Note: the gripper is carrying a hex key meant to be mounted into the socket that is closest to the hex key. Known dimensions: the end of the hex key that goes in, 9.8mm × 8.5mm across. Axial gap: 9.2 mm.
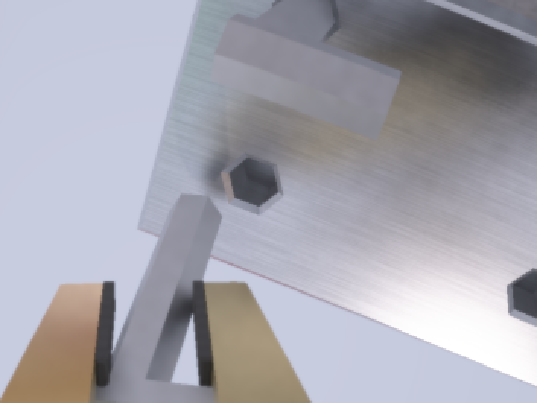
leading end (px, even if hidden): (196, 212)
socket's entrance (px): (252, 184)
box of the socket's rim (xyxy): [227, 160, 276, 208]
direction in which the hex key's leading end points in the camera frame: [0.22, -0.62, 0.75]
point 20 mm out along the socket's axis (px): (225, 225)
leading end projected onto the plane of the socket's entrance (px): (209, 194)

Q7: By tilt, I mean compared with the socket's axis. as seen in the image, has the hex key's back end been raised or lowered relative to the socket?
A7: it's been lowered.

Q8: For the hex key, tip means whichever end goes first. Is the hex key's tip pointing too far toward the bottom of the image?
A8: No

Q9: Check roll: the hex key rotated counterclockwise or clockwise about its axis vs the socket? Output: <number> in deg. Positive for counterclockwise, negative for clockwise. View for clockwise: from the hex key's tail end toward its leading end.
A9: 15

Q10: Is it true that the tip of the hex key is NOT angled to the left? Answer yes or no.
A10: no

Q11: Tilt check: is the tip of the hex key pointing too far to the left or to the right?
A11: left

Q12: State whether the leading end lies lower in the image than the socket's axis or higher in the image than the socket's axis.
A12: lower

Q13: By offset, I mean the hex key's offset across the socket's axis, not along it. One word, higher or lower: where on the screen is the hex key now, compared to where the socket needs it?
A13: lower
